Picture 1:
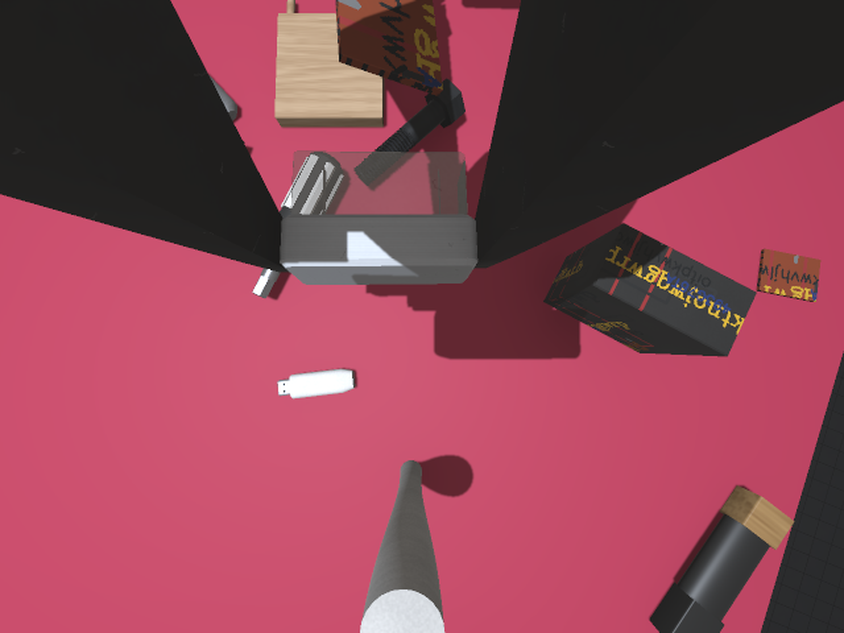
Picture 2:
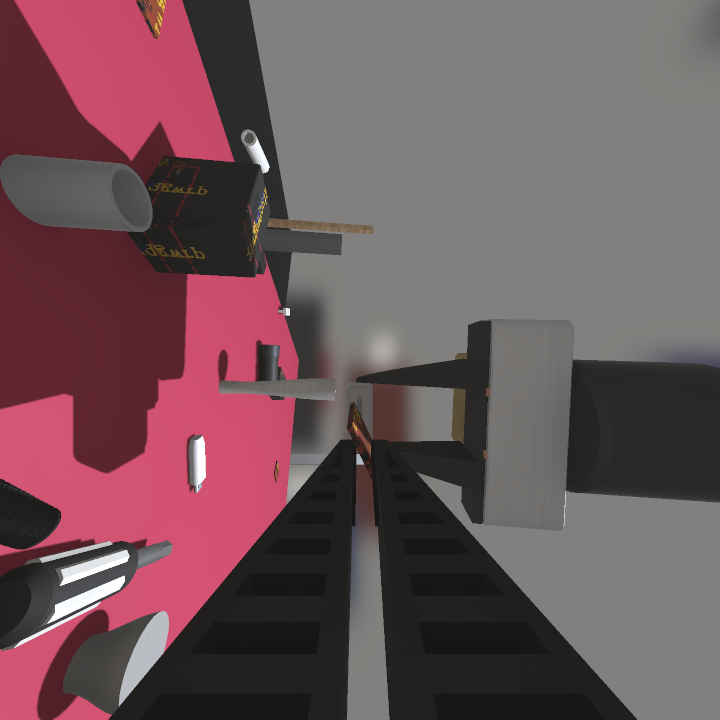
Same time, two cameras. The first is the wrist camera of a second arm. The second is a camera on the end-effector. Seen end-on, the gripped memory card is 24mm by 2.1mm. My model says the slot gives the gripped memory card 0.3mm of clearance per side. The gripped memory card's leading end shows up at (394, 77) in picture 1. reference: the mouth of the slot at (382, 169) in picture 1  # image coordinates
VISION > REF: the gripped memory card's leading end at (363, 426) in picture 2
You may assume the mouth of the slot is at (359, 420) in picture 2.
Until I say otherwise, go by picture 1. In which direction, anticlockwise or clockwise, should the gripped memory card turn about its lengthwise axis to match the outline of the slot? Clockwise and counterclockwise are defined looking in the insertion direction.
clockwise
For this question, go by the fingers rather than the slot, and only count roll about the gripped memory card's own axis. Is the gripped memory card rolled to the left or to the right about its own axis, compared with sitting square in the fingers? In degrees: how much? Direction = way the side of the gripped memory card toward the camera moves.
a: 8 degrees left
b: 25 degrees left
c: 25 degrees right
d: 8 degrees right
c
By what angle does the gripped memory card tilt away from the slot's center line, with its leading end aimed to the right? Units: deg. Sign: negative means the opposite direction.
4
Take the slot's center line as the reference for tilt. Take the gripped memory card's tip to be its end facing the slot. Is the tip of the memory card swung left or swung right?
It's swung right.
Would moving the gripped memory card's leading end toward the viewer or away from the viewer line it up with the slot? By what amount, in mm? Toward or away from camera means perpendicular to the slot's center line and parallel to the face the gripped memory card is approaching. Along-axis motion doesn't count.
away, 2.0 mm
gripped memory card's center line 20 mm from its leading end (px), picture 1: (387, 2)
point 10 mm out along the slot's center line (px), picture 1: (382, 127)
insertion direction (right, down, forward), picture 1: [0.02, 0.99, -0.16]
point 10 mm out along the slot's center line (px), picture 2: (359, 426)
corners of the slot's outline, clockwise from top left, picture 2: (356, 397), (361, 397), (361, 443), (356, 443)
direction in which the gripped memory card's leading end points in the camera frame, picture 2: [0.00, -0.10, 1.00]
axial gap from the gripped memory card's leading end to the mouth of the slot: 20.9 mm
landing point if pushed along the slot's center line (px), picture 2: (362, 415)
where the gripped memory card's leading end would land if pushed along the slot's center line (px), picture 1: (395, 163)
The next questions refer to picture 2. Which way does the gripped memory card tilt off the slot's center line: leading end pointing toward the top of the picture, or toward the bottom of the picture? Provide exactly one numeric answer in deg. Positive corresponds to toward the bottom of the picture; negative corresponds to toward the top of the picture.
-4
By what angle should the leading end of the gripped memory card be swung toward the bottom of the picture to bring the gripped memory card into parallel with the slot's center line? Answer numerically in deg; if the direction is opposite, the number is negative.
4
